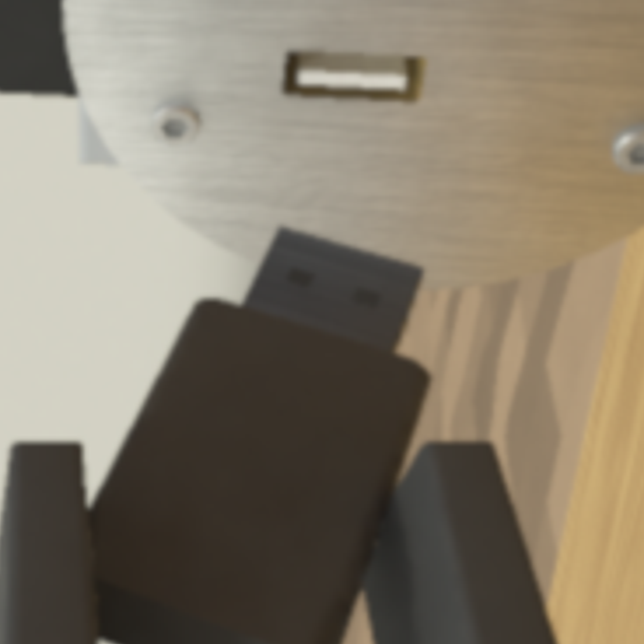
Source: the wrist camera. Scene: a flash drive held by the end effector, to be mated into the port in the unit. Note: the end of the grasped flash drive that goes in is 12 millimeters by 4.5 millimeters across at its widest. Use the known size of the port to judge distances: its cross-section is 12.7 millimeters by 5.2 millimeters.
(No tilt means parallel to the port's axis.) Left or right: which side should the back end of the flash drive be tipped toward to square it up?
Right

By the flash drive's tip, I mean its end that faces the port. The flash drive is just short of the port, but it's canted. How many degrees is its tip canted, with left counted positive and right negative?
-15°

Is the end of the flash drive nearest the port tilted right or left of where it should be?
right

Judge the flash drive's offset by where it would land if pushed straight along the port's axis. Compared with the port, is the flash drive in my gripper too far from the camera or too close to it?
It's too far from the camera.

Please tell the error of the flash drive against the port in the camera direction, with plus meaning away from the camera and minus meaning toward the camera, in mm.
+1.3 mm

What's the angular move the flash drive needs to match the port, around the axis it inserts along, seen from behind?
4 degrees counterclockwise

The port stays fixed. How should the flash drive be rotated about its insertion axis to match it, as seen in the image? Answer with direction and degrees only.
counterclockwise 4 degrees

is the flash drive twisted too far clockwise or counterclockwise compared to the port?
clockwise

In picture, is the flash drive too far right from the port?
No
